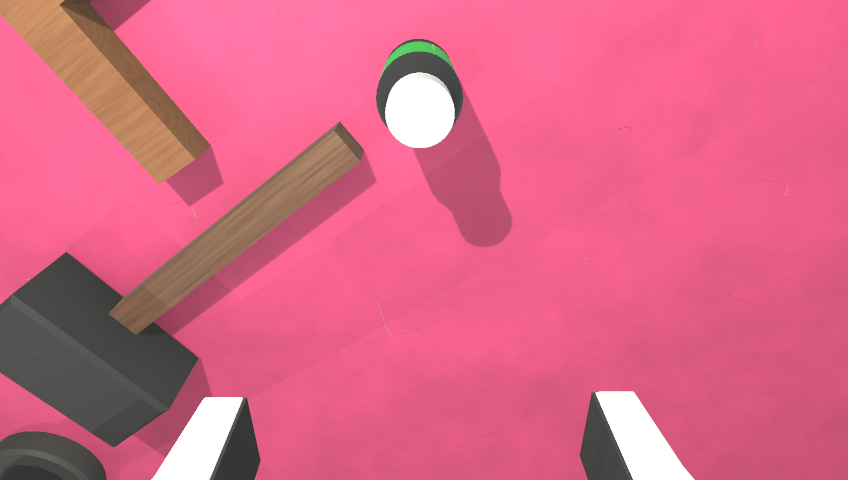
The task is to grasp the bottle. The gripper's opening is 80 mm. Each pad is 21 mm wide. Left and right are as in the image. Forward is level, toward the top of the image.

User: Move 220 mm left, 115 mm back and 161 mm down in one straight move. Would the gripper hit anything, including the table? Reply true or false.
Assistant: true
